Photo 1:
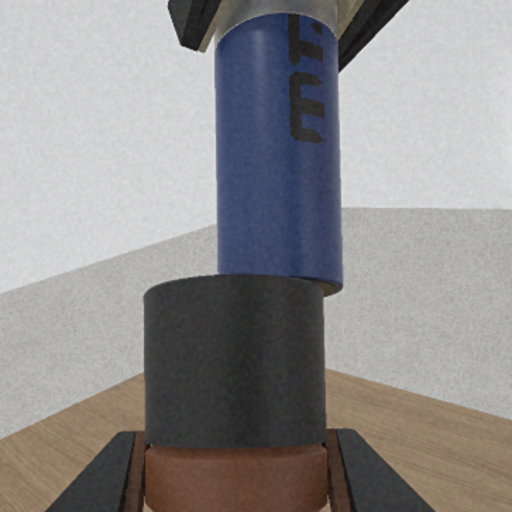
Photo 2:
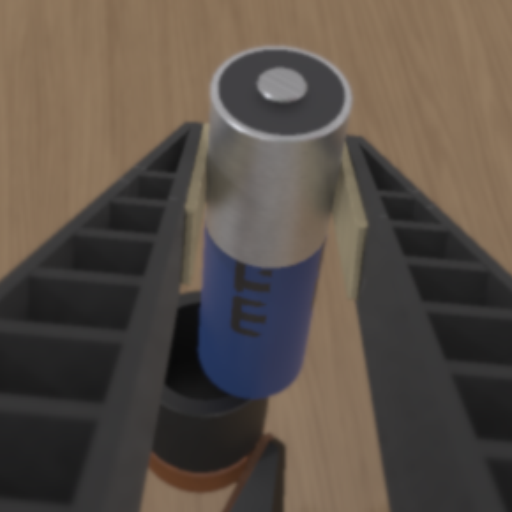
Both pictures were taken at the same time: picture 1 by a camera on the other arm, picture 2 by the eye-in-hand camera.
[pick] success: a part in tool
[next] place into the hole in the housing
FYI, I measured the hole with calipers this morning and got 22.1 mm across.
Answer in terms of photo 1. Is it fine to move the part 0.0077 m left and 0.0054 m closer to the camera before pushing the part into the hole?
Yes. It's already straight, so go ahead.

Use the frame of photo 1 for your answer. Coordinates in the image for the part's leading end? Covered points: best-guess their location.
(279, 292)

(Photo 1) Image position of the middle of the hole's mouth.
(232, 294)

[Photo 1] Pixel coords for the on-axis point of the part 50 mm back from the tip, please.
(274, 4)

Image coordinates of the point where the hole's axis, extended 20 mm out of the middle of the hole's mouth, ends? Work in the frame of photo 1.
(231, 171)

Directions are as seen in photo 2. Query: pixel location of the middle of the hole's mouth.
(204, 348)

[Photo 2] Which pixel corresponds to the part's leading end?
(251, 350)

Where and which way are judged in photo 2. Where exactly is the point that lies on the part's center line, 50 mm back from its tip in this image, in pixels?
(271, 181)

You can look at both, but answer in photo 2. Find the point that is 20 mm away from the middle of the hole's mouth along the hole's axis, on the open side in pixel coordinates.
(207, 289)

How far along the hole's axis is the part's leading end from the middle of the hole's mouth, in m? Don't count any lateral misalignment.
0.0010 m

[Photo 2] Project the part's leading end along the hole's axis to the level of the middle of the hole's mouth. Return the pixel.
(251, 353)

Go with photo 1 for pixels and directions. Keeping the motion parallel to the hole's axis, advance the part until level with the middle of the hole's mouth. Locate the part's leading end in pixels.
(280, 299)
